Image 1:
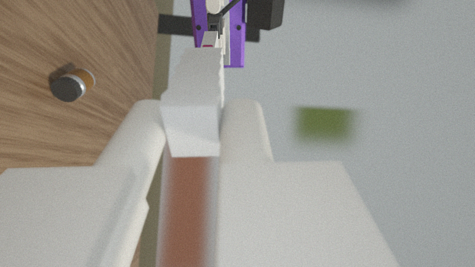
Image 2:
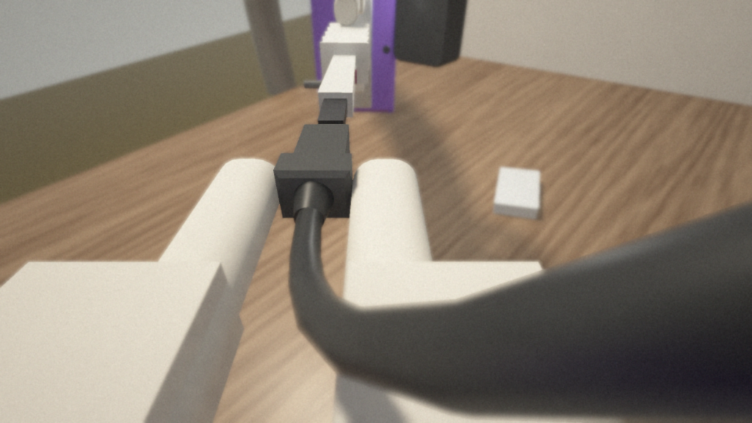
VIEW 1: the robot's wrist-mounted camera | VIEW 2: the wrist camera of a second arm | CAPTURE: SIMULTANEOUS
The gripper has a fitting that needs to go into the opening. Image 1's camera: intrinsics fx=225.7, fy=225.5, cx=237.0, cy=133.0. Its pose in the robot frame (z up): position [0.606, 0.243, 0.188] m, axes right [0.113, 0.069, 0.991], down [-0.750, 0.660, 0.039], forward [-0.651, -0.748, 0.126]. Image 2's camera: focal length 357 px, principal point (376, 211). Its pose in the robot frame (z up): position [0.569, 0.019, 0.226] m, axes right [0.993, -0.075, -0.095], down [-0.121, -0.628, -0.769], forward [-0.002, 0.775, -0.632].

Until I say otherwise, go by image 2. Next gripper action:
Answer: It's lined up and straight, so slide it straight in.
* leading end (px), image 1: (213, 33)
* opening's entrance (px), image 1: (213, 30)
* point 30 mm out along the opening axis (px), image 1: (210, 44)
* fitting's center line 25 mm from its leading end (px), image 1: (210, 45)
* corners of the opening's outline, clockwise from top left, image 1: (210, 25), (216, 25), (217, 36), (210, 36)
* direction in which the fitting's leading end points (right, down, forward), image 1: [-0.03, -0.61, 0.79]
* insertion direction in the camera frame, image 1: [-0.03, -0.61, 0.79]
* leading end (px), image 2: (330, 127)
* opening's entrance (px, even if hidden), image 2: (328, 138)
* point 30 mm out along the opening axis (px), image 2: (338, 94)
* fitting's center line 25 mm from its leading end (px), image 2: (338, 92)
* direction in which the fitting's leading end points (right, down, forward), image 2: [0.01, 0.60, -0.80]
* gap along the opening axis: 6.2 mm
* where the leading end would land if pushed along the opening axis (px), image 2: (328, 138)
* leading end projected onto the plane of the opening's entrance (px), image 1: (213, 30)
